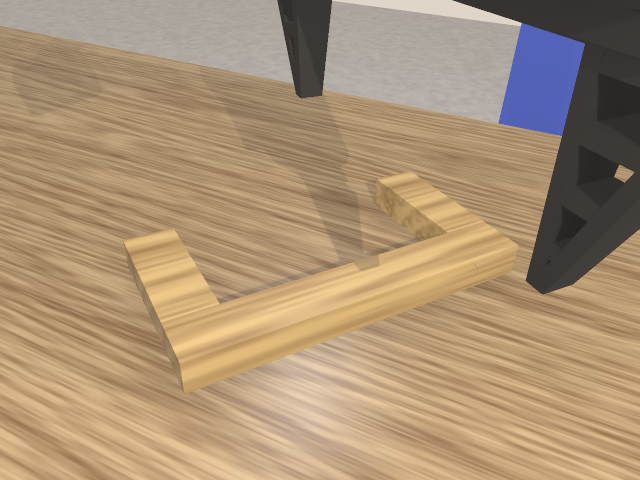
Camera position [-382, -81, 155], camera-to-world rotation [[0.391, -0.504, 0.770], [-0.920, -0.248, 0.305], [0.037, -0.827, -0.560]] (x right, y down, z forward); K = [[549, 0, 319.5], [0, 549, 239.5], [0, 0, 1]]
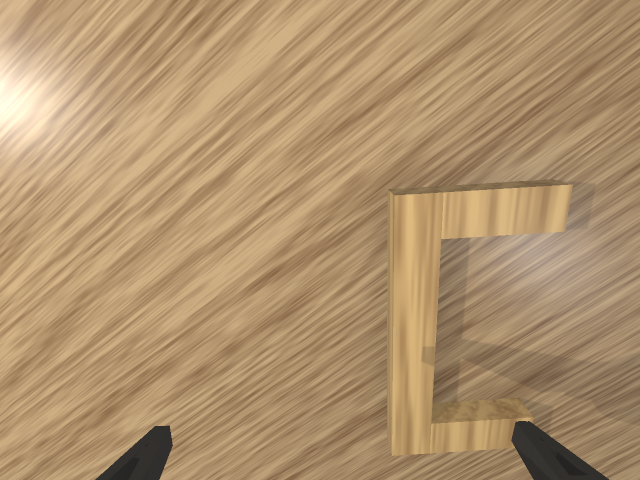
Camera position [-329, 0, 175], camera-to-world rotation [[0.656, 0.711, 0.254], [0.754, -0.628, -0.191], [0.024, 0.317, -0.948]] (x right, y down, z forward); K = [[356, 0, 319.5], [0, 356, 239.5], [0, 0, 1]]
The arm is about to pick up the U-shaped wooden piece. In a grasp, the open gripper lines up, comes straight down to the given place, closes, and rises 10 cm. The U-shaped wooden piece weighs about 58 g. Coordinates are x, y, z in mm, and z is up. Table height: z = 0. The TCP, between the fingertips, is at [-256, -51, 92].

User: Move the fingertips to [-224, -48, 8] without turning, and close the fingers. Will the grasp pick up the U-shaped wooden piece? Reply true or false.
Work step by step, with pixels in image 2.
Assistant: Open fingertips: [277, 334] and [465, 333]
Their height above the table: 8 mm
Way in: clear.
The fingers overlap it by 8 mm from their tips.
Width at the pads: 22 mm
Once gripped, the pads press on it head-on.
Weight: about 58 g
Center of mass: [442, 331], 20 mm horizontally from the middle of where it's gripped
The pads can hold that.
Answer: true
